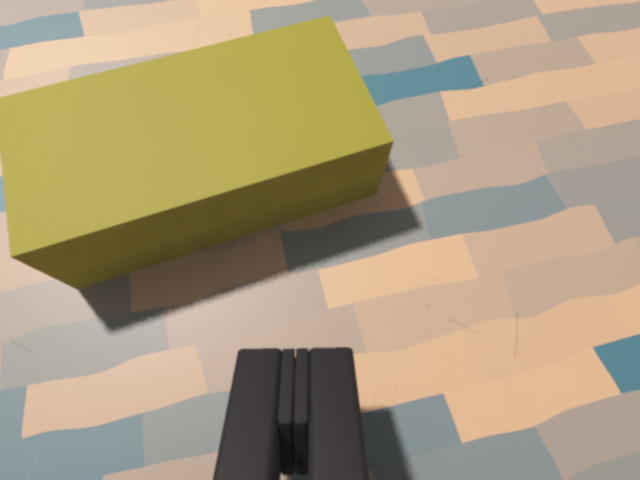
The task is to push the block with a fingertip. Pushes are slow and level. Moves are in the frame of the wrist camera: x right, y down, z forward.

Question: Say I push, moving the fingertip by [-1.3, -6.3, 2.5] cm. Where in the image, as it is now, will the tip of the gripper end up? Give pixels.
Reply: [253, 112]

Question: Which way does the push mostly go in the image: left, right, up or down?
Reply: up

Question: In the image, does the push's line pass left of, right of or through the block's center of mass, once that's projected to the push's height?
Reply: Right of it

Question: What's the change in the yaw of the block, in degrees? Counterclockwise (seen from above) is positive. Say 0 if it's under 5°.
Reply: 24

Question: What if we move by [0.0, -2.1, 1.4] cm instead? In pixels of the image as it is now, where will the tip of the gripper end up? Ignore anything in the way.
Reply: [299, 269]

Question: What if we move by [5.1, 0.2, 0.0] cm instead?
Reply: [536, 381]
